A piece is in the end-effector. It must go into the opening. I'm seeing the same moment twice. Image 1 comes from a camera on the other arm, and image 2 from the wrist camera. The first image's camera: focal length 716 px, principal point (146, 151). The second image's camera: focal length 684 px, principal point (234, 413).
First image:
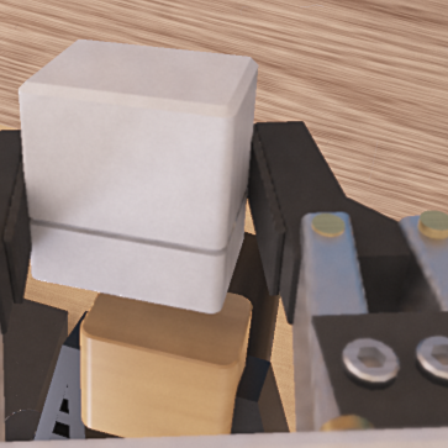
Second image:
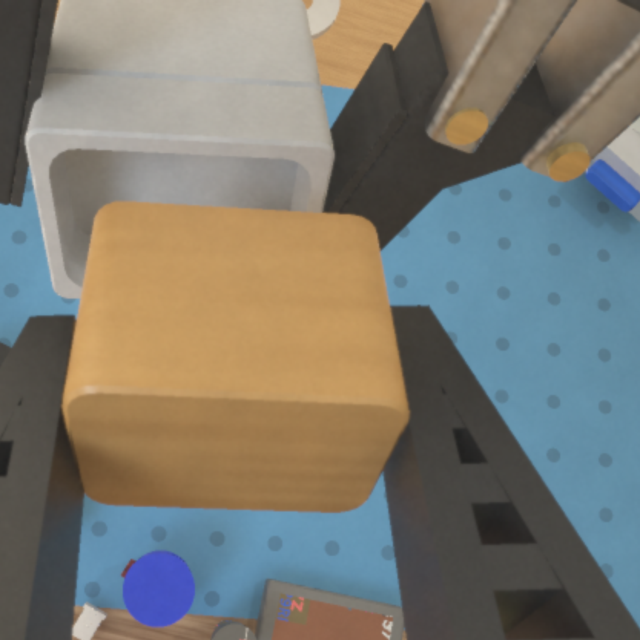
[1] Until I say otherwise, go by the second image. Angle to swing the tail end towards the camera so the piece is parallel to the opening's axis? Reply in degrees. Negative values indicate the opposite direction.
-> 1
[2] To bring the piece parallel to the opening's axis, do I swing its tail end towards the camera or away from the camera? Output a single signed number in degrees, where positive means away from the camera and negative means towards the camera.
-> -1
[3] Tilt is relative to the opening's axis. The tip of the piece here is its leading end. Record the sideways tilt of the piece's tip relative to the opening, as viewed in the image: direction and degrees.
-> Right, 2°
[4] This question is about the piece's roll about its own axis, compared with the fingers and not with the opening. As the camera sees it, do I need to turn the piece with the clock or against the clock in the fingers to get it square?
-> against
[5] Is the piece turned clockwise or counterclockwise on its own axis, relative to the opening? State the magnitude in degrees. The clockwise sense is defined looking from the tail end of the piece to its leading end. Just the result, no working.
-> 0 degrees
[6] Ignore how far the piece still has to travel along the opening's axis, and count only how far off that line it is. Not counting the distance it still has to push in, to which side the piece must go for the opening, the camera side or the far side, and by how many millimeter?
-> To the far side, 1.7 mm.
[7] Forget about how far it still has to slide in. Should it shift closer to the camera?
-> No
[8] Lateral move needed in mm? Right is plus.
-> -5.8 mm
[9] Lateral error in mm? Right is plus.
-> 5.8 mm
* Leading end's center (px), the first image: (168, 314)
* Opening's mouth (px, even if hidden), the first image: (142, 256)
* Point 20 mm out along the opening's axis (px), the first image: (141, 341)
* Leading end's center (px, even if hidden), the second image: (232, 280)
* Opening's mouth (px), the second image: (181, 230)
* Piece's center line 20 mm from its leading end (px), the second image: (231, 430)
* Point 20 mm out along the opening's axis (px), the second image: (178, 356)
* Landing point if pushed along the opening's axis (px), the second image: (229, 219)
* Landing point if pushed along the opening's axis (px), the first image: (169, 267)
